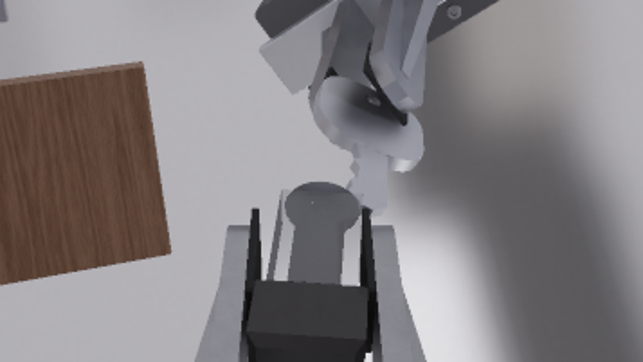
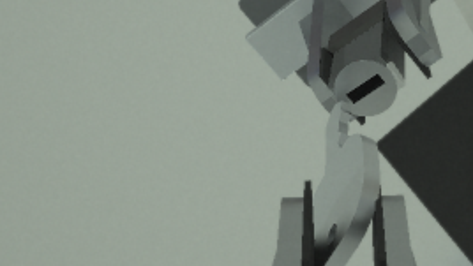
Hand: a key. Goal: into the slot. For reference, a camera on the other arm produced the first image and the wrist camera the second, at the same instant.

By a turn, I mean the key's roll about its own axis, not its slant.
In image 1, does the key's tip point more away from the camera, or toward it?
toward

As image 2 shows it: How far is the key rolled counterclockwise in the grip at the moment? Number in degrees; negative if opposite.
-27

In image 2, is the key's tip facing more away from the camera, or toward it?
away

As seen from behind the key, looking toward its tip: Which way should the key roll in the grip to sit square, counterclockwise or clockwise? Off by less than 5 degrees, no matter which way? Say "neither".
counterclockwise

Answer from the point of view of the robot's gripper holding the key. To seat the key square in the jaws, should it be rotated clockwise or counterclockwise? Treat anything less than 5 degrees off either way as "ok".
counterclockwise
